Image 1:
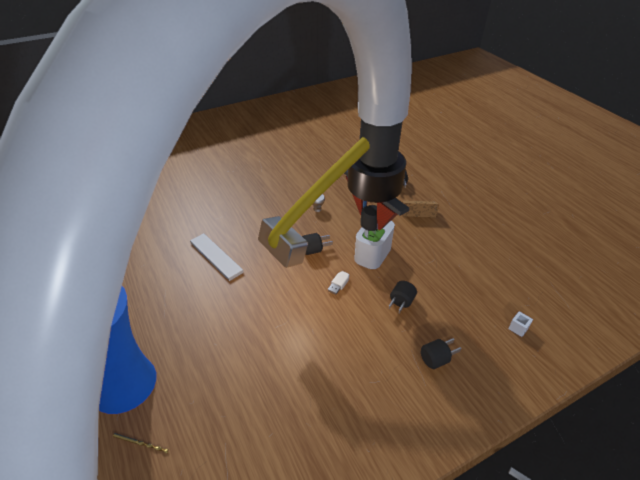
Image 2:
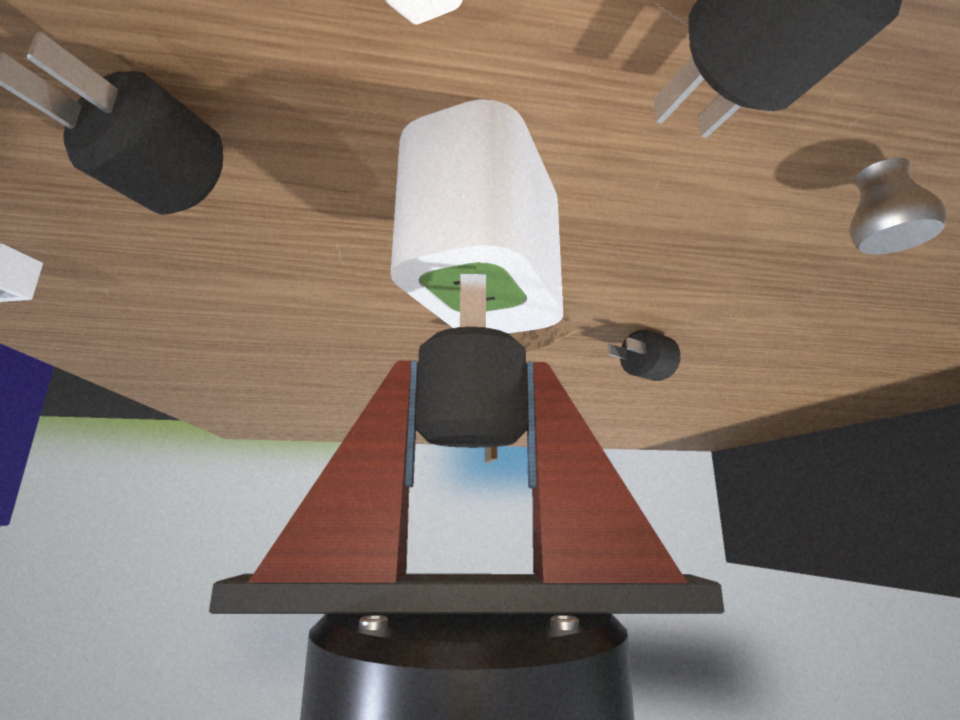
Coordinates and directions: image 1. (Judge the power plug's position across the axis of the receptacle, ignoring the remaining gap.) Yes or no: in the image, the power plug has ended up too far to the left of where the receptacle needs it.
Yes

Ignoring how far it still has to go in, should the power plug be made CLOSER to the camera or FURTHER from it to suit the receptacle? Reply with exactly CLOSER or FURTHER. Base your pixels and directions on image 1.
FURTHER

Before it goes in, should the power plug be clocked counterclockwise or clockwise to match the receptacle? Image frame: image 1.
counterclockwise

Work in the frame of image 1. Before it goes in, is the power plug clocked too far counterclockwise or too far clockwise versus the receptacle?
clockwise

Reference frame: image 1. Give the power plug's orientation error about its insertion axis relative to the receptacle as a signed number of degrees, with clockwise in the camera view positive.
24°
